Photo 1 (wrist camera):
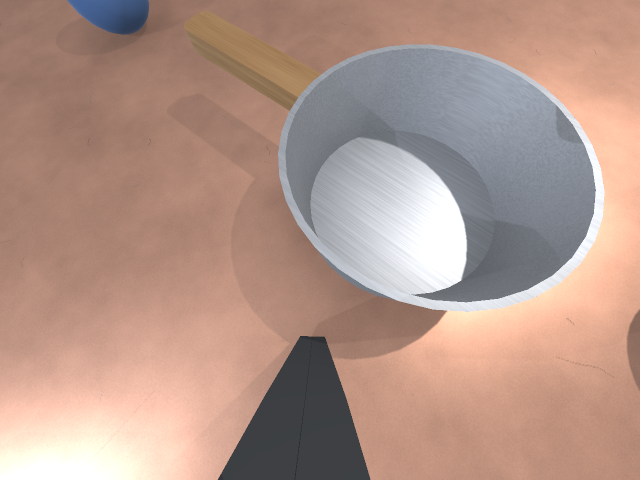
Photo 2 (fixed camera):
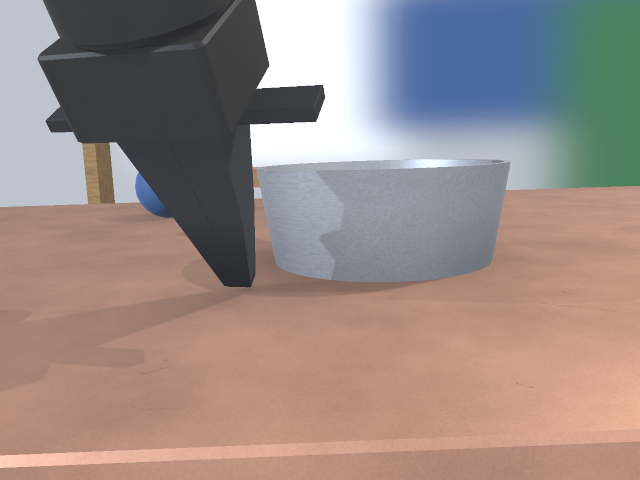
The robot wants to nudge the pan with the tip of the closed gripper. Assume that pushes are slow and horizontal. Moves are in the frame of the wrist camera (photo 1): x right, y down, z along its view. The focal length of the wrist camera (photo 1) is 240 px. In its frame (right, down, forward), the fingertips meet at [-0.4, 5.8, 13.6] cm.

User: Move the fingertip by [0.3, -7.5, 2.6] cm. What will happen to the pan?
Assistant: It slides, and turns clockwise by about 15° (seen from above).
